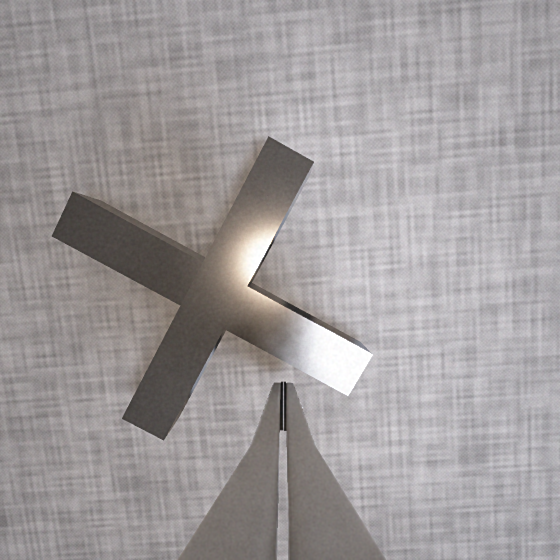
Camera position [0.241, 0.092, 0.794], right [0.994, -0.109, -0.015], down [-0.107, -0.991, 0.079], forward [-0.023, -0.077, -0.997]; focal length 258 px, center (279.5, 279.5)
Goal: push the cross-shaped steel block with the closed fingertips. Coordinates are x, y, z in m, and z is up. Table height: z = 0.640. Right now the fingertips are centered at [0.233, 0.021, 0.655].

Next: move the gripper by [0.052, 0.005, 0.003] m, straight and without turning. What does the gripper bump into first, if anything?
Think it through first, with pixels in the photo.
Path of the gripper's tip: [283, 386] to [377, 370]
Height above the table: 0.015 m to 0.018 m
After 0.015 m, a finger hits the cross-shaped steel block at [321, 381].
Answer: The cross-shaped steel block
